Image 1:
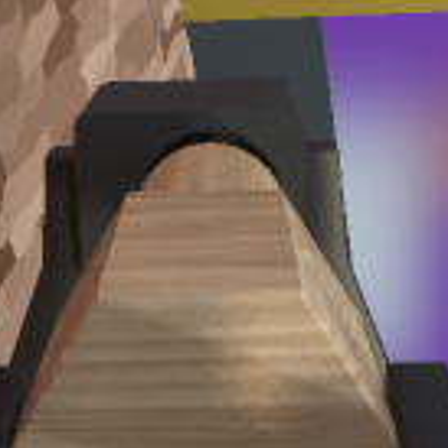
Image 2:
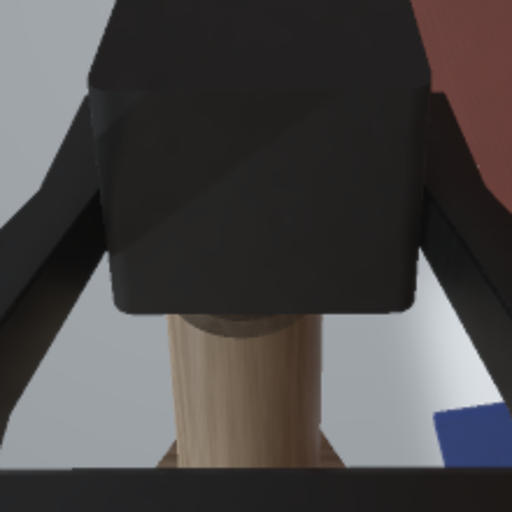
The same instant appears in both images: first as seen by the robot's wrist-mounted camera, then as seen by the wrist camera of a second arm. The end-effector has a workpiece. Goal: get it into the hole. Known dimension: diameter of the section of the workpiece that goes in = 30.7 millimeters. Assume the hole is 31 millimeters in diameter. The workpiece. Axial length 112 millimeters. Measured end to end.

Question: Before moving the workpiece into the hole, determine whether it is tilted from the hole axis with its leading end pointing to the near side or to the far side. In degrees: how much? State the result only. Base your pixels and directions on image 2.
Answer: 0°

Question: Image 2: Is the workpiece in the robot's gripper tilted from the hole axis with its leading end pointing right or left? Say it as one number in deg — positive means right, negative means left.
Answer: 0
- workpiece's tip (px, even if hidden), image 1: (210, 212)
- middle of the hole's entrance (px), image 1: (211, 199)
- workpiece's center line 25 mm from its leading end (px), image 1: (209, 246)
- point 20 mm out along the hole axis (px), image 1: (209, 223)
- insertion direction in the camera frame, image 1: [0.02, -0.23, 0.97]
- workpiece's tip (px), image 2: (244, 265)
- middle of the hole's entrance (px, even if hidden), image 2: (242, 220)
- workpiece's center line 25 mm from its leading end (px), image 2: (246, 359)
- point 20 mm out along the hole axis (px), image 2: (245, 300)
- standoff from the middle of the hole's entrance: 10.9 mm
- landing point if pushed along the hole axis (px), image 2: (242, 221)
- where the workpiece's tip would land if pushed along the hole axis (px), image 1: (211, 199)
